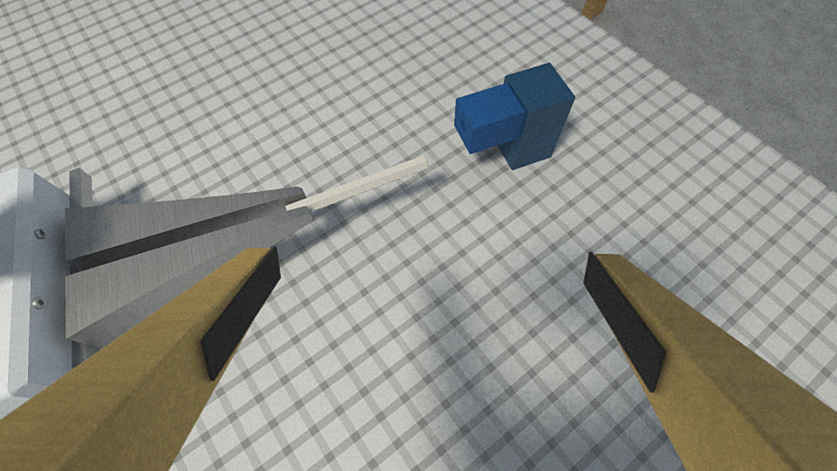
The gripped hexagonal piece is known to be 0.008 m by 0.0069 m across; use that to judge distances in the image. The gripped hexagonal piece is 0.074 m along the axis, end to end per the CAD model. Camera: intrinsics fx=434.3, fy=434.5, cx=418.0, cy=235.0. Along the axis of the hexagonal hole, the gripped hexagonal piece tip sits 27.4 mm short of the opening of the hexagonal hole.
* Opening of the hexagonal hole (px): [462, 127]
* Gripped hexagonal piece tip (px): [425, 161]
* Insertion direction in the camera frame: [0.93, -0.33, 0.14]
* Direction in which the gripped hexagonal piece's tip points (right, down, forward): [0.92, -0.36, 0.14]
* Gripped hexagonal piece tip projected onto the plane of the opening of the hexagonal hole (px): [473, 146]
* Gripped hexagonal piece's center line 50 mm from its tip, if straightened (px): [333, 192]
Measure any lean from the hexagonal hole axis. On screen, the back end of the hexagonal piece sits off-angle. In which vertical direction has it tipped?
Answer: Down
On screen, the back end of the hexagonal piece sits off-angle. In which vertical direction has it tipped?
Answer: Down
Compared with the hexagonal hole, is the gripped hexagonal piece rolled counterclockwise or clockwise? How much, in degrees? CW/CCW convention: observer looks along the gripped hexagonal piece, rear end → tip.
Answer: Unclear from this view: probably between 8 degrees clockwise and 23 degrees counterclockwise. A closer look or another angle would help.
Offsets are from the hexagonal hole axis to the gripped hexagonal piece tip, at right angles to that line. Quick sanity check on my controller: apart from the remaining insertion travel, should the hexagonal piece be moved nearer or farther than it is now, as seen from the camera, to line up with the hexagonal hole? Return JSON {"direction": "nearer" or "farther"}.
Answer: {"direction": "farther"}
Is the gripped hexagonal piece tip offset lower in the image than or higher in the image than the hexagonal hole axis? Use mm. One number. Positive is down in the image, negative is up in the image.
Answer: 11.5
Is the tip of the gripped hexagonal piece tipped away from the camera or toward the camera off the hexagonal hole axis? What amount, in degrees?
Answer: Away, 1 degree
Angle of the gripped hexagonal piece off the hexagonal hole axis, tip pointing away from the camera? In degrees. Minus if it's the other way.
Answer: 1
